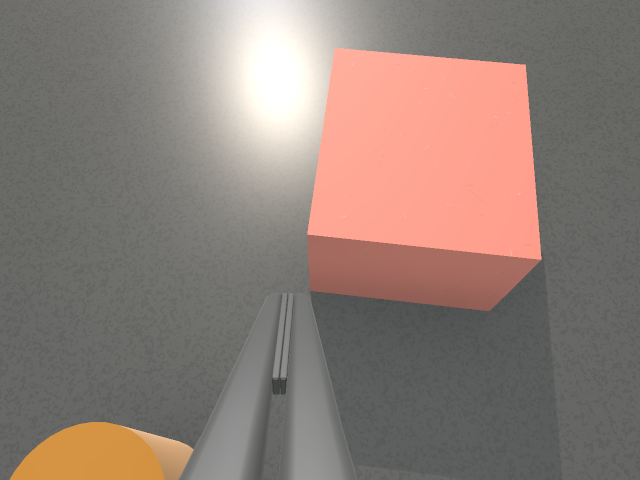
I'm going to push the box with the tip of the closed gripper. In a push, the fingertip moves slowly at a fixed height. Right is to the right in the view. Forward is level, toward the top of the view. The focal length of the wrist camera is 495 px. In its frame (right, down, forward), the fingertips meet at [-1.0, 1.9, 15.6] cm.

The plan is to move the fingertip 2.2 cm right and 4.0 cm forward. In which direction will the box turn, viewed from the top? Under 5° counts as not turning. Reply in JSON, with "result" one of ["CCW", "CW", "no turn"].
{"result": "CW"}

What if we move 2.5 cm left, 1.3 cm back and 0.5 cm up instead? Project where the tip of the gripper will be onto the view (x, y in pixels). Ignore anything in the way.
[203, 334]

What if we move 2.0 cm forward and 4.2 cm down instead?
[295, 287]

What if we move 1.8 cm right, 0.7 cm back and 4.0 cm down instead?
[341, 350]

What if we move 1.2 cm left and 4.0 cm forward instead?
[259, 190]

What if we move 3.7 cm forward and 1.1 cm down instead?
[293, 214]

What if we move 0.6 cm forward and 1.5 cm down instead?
[291, 298]
